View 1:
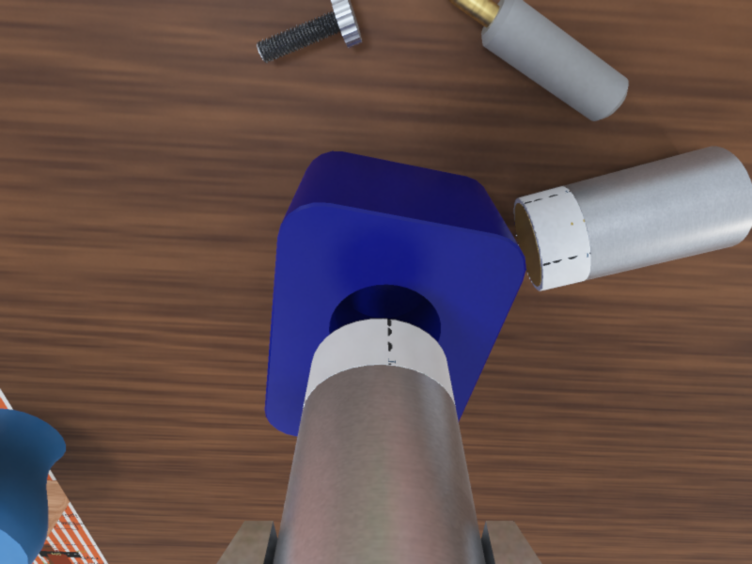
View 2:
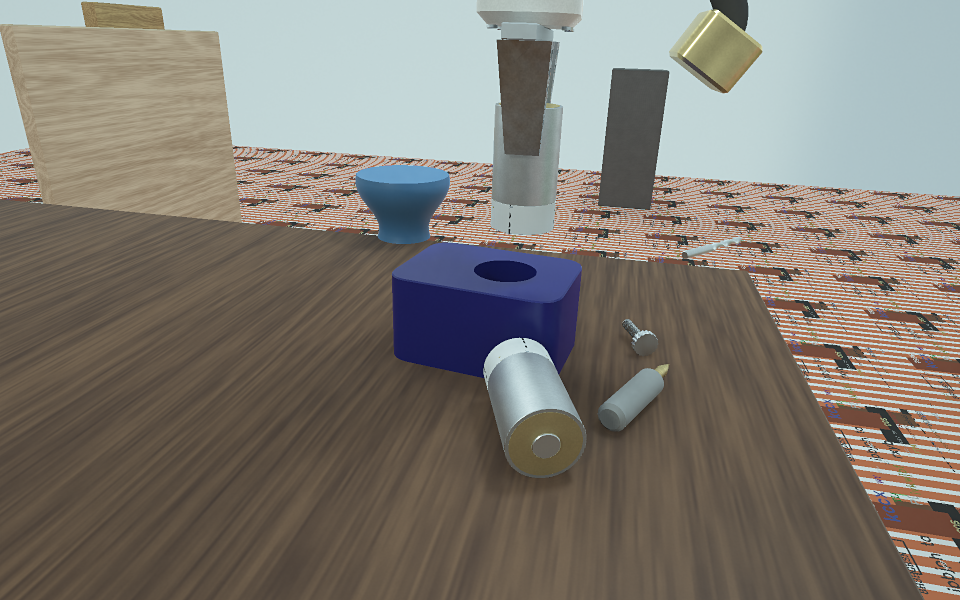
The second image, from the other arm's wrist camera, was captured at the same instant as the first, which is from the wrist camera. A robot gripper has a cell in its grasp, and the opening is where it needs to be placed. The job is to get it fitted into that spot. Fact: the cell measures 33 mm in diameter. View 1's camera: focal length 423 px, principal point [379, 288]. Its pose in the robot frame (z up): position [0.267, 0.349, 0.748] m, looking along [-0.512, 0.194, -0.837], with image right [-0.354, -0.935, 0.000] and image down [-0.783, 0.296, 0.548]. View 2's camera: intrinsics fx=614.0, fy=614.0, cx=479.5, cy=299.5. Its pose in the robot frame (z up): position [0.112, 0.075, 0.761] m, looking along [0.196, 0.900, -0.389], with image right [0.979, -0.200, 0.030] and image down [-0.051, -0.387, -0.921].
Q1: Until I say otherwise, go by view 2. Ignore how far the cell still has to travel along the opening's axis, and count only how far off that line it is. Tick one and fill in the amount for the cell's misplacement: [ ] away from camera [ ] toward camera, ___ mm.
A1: Away from camera, 0.9 mm
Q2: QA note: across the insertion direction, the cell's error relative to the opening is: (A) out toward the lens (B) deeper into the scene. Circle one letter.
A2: B
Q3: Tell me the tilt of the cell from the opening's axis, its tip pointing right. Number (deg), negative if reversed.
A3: 0
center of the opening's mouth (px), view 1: [385, 331]
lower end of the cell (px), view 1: [379, 371]
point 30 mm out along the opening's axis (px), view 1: [386, 409]
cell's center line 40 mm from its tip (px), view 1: [379, 544]
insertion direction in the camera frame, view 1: [0.00, -0.55, 0.84]
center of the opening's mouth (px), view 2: [505, 270]
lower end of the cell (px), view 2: [522, 226]
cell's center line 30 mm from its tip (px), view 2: [525, 168]
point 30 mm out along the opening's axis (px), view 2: [507, 216]
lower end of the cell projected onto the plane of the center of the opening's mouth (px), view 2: [519, 270]
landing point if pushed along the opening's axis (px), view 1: [379, 311]
